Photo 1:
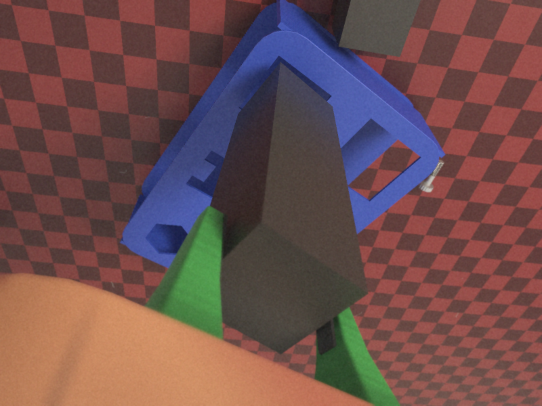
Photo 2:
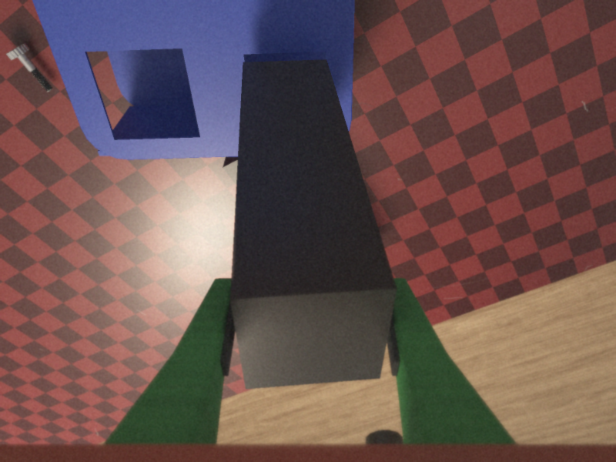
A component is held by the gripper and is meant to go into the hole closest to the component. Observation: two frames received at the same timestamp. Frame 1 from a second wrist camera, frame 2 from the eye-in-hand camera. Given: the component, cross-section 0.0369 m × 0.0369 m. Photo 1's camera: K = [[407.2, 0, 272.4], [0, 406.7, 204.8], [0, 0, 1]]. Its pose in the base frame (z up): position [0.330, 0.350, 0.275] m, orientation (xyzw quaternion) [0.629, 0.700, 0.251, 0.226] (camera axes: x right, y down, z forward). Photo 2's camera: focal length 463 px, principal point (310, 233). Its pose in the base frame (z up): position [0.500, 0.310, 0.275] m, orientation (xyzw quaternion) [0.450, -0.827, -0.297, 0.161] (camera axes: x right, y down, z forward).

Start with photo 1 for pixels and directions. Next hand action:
Swing the component's tail end 3° right and 5° to the far side, pivoting on its tip. Then push it straight in.
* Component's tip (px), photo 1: (284, 110)
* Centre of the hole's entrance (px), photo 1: (284, 102)
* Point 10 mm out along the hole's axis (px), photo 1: (285, 110)
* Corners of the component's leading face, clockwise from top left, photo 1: (280, 61), (332, 106), (288, 152), (238, 113)
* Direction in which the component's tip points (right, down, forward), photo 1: [0.05, -0.57, 0.82]
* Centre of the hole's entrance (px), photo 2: (287, 92)
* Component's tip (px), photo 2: (286, 100)
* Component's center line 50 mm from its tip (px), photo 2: (292, 157)
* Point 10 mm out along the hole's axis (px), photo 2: (286, 101)
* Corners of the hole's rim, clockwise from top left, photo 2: (243, 54), (325, 51), (326, 127), (252, 129)
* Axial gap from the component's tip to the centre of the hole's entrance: 9.7 mm
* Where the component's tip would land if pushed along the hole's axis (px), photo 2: (287, 91)
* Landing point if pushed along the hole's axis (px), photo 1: (284, 102)
